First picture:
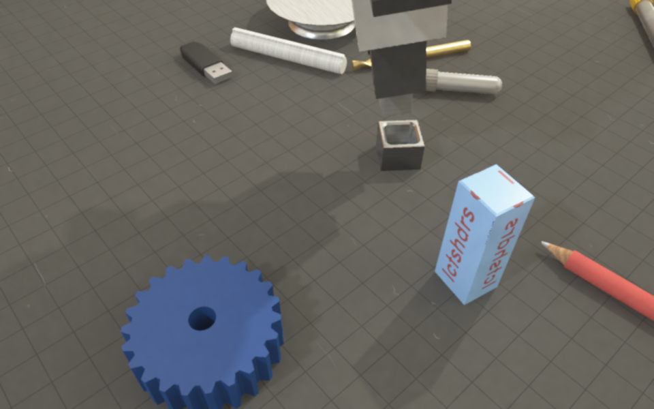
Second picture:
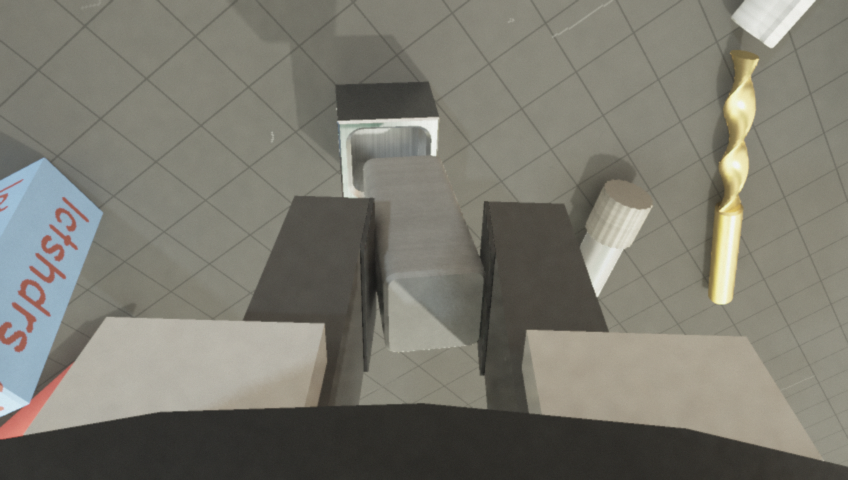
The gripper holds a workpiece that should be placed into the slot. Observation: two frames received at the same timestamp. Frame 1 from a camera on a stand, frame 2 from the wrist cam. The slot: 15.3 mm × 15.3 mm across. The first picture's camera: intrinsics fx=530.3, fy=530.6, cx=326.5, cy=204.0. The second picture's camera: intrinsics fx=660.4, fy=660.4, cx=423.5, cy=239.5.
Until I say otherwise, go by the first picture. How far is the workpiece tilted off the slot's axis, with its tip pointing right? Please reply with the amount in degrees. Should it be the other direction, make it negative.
7
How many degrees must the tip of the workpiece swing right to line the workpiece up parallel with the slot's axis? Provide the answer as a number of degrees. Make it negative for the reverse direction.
-7
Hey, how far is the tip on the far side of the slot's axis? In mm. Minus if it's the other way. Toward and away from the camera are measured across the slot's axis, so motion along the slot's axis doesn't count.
0.1
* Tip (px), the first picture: (395, 106)
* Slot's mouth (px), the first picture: (401, 132)
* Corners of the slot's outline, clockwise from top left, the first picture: (383, 123), (413, 122), (419, 142), (387, 143)
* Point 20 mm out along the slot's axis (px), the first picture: (405, 99)
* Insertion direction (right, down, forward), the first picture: [-0.01, 0.68, 0.73]
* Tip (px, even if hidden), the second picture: (402, 190)
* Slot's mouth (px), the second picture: (389, 163)
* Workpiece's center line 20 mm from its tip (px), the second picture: (418, 251)
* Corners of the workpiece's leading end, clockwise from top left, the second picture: (366, 160), (438, 156), (436, 218), (368, 223)
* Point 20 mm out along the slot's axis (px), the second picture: (399, 224)
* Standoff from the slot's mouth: 15.2 mm
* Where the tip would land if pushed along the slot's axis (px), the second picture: (394, 146)
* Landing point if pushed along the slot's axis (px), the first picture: (392, 131)
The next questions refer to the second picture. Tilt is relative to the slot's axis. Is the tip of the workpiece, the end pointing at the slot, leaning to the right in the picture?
No
